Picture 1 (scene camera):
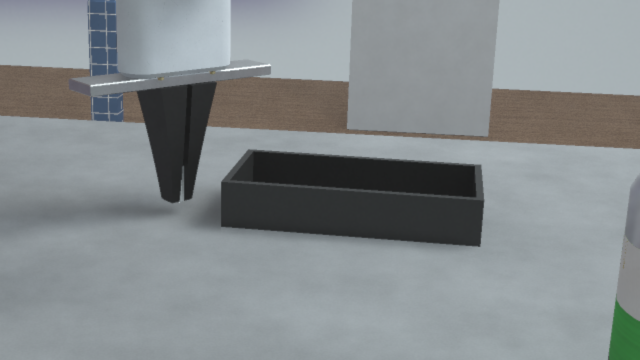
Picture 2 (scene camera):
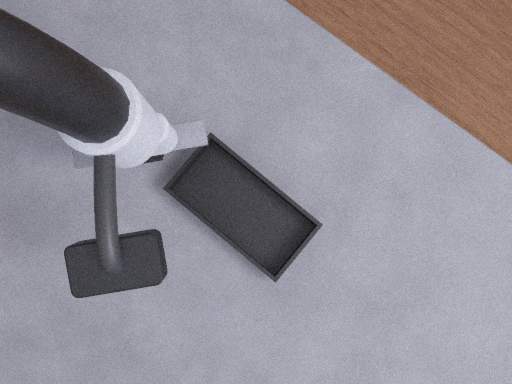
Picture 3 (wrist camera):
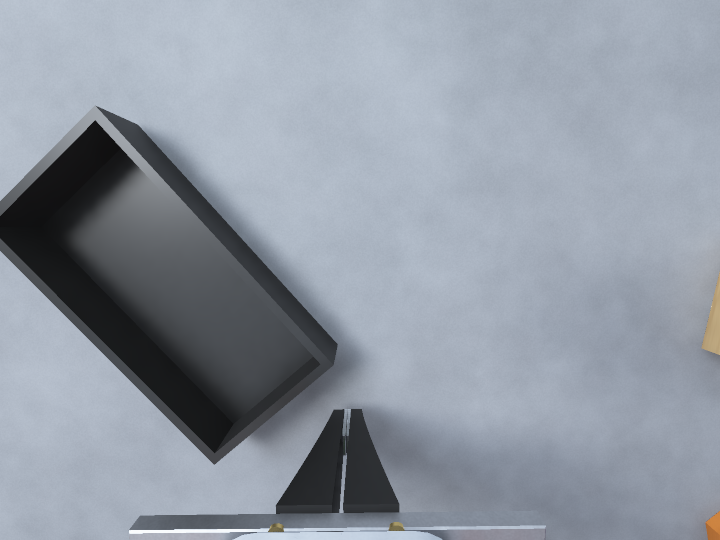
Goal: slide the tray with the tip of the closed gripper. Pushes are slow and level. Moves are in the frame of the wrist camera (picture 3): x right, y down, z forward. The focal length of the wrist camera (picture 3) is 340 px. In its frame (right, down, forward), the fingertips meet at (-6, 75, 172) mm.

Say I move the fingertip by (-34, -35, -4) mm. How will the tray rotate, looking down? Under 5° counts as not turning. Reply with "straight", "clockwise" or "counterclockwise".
straight
